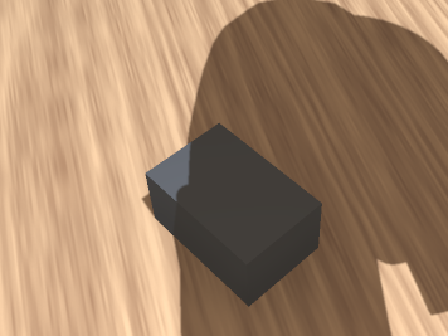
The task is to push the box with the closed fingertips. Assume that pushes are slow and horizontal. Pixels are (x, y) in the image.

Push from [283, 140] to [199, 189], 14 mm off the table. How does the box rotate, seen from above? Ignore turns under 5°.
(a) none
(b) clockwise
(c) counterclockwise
c
